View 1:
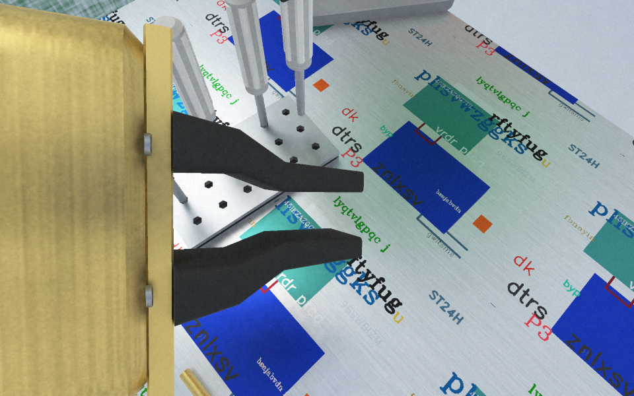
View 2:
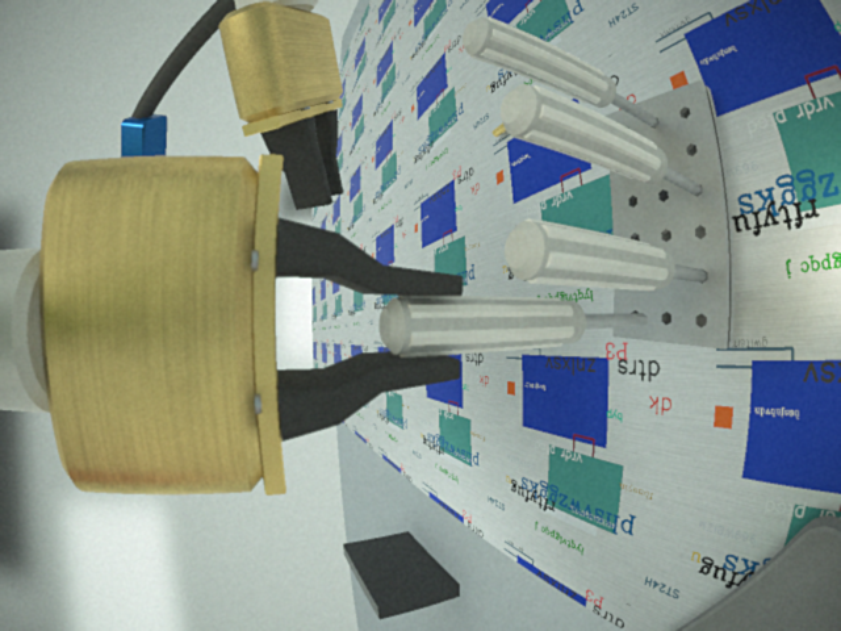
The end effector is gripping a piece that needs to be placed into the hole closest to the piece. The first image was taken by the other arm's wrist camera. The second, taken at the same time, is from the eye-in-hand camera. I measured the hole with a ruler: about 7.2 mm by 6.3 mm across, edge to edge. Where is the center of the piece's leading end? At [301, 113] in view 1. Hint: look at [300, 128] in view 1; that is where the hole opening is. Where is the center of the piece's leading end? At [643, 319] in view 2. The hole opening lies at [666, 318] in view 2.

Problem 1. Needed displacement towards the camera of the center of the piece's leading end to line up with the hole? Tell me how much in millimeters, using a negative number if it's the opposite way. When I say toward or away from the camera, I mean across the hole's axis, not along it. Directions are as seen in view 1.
-1.1
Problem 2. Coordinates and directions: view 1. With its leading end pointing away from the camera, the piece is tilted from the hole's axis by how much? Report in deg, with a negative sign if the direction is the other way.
0.0
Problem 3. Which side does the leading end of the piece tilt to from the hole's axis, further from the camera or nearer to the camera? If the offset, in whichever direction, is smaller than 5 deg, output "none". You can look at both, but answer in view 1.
none
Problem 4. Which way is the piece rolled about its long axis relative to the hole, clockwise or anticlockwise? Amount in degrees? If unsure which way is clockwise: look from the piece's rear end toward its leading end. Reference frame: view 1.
Can't tell exactly from this view: probably between 25.0 deg clockwise and 3.0 deg anticlockwise. I'd look again from closer, or from another side.
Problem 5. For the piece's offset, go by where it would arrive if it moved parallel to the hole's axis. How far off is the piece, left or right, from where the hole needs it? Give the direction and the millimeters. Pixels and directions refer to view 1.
1.2 mm right
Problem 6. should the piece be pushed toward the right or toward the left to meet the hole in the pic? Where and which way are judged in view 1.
toward the left
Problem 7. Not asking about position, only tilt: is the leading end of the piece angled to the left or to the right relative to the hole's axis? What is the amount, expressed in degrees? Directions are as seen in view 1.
0.0 deg
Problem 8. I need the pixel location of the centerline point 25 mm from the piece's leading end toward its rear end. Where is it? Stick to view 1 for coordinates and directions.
[300, 91]
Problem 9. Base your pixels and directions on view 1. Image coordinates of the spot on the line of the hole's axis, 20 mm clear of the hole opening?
[299, 113]
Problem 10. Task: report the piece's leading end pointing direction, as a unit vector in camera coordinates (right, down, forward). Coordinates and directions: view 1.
[-0.02, 0.41, 0.91]
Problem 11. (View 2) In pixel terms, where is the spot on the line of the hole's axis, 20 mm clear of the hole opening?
[647, 319]
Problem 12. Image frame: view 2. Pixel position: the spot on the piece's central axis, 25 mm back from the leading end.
[613, 320]
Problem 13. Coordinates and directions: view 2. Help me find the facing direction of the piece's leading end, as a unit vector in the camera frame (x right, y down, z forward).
[0.91, -0.01, 0.41]
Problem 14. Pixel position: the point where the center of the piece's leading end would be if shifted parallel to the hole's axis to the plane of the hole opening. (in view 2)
[664, 319]
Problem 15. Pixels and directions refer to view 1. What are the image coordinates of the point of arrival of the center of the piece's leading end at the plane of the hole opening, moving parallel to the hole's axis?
[301, 129]
